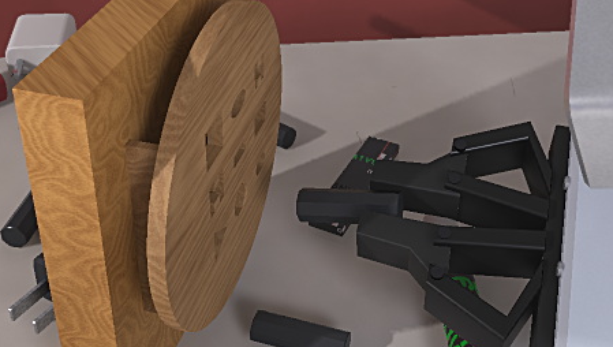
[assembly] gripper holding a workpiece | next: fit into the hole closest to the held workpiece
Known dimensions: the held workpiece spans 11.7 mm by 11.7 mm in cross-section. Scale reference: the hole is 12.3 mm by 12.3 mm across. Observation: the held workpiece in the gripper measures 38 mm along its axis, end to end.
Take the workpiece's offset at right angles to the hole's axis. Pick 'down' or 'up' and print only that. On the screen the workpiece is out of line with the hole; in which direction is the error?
up

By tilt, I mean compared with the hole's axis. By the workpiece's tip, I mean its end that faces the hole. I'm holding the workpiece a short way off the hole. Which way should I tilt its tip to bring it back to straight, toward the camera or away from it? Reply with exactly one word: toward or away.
toward

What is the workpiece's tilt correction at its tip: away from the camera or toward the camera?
The tip needs 5° toward the camera.

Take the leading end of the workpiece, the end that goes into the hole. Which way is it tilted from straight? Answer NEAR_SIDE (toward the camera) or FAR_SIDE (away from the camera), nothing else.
FAR_SIDE

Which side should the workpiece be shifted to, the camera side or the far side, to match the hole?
The far side, 6 mm.

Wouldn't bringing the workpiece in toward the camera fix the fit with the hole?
No

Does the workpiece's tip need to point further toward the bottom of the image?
No

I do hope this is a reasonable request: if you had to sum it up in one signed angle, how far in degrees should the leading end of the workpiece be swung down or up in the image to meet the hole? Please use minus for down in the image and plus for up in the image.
+8°

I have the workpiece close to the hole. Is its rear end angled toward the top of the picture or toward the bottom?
Top
